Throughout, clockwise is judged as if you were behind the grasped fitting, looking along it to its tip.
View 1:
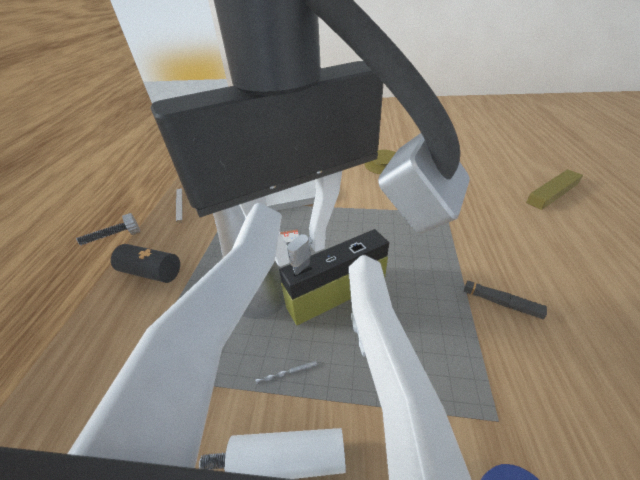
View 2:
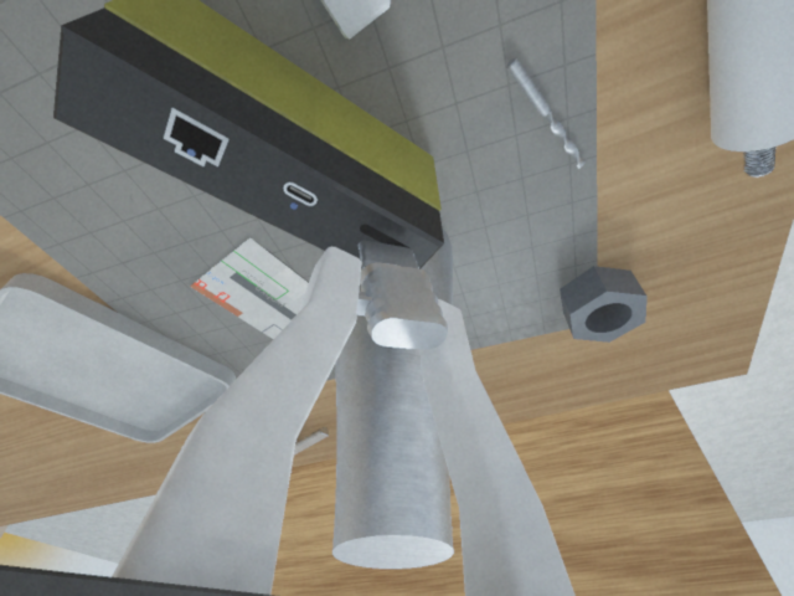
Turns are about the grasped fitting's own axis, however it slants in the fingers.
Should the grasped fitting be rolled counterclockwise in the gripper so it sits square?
no
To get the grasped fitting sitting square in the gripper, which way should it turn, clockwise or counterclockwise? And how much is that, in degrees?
clockwise, 16°
